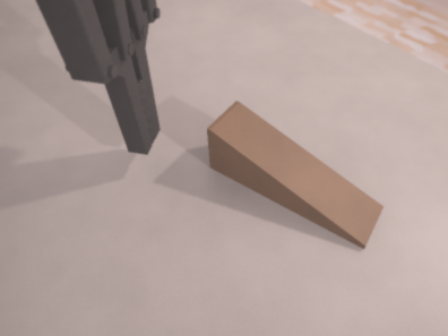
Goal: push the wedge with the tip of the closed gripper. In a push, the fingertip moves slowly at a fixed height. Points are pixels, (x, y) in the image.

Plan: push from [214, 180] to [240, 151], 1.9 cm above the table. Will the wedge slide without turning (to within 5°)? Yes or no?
No
